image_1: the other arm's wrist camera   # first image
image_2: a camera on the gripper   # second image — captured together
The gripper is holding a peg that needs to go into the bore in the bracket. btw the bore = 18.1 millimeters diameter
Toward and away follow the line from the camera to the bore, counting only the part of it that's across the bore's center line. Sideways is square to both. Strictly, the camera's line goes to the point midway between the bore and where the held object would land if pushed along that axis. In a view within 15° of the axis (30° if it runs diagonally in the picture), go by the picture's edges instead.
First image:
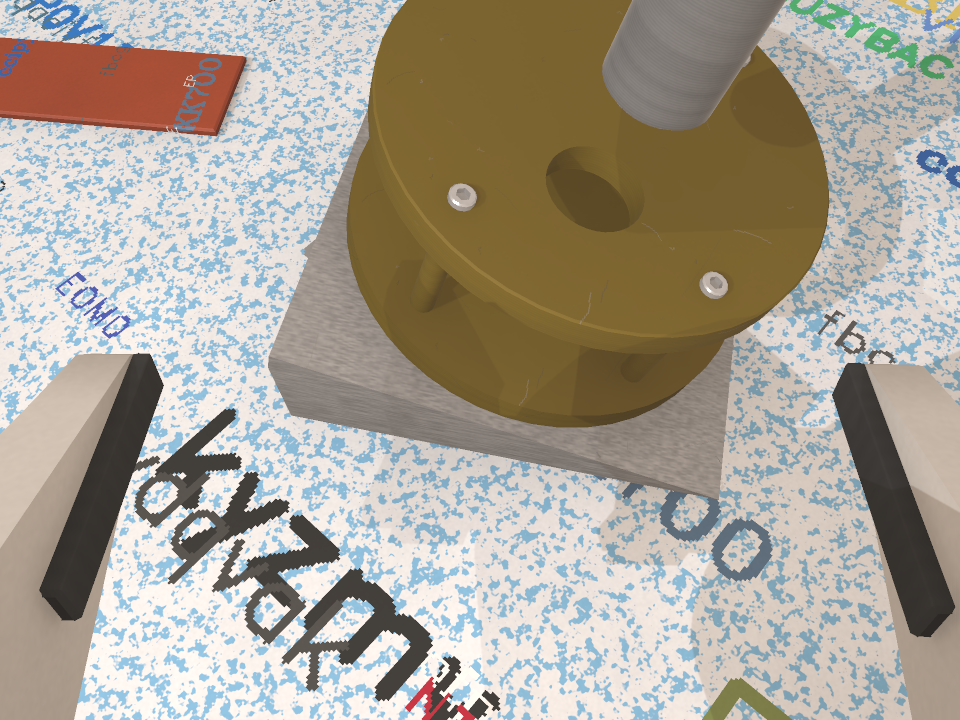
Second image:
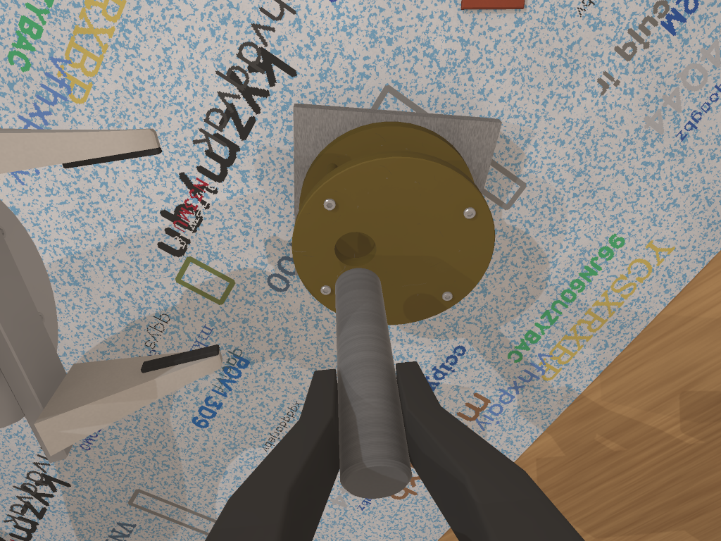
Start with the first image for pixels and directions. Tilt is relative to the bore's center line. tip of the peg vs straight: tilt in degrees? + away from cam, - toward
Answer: -2°
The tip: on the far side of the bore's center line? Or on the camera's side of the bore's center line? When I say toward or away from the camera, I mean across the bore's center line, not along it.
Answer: Far side
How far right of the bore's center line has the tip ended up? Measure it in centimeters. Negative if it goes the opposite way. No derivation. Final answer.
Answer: 0.02
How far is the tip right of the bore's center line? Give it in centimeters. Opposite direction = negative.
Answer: 0.02
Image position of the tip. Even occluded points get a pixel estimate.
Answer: (655, 90)
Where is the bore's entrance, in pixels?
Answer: (595, 188)
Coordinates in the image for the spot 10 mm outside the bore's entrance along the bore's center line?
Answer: (618, 150)
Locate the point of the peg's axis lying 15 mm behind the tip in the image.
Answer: (701, 7)
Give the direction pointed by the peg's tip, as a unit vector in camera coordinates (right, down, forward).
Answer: [-0.24, 0.47, 0.85]
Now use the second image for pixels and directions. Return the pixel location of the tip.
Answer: (357, 284)
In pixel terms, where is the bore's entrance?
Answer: (355, 249)
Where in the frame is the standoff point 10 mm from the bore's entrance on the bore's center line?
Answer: (355, 263)
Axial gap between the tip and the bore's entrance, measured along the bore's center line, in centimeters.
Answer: 2.33 cm
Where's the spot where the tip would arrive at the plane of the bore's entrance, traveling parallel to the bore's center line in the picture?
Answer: (357, 250)
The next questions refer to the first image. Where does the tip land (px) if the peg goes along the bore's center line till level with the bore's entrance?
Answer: (598, 185)
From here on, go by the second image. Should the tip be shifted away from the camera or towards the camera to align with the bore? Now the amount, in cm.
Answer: Towards, 0.04 cm
